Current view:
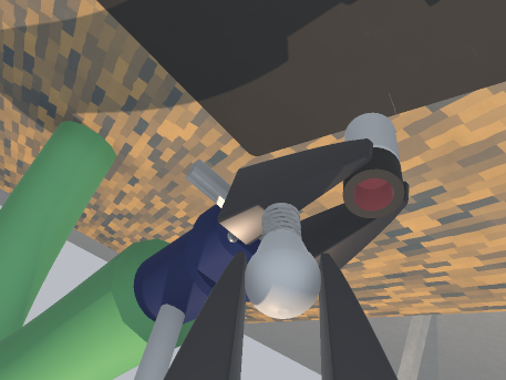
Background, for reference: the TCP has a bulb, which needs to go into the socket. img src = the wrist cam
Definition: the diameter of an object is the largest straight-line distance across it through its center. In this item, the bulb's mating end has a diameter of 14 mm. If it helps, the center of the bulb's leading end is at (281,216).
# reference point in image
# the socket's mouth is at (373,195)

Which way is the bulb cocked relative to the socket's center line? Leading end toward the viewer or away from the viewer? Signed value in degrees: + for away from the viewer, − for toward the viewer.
-5
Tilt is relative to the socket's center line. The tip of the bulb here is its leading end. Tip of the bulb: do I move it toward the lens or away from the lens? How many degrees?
Away from the lens, 5°
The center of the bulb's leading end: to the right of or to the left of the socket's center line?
Left
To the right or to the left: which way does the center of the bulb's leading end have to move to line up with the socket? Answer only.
Right
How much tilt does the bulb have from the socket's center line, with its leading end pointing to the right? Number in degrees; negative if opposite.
-8
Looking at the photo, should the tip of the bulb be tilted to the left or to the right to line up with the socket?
To the right.
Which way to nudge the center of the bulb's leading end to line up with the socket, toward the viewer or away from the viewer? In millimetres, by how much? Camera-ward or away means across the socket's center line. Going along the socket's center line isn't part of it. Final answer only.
3.7 mm toward
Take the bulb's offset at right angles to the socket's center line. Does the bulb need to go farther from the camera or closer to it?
Closer to the camera, by 3.7 mm.
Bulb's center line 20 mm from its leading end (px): (282,257)
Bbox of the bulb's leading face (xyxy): [262, 201, 299, 229]
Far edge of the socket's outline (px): (370,210)
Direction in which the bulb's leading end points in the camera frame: [0.01, -0.75, 0.66]
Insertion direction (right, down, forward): [0.14, -0.69, 0.71]
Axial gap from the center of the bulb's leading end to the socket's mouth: 10.6 mm
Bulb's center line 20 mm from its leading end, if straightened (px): (273,253)
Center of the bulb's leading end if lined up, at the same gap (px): (374,213)
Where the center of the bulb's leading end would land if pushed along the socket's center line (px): (284,198)
